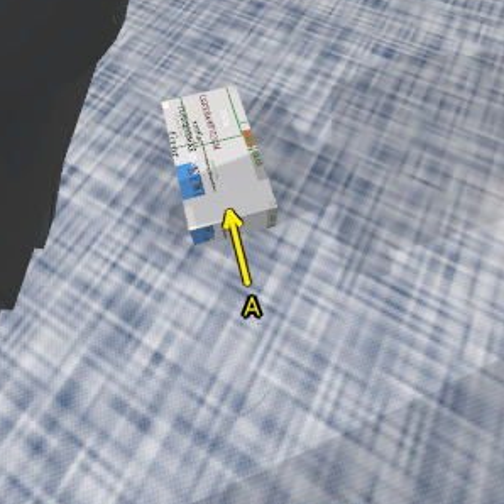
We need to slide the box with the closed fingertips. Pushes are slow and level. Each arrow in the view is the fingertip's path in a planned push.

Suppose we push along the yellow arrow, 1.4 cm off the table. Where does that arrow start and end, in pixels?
From [247, 283] to [229, 211]

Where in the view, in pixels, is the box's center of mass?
[216, 161]

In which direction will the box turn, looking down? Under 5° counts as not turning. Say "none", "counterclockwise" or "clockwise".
none
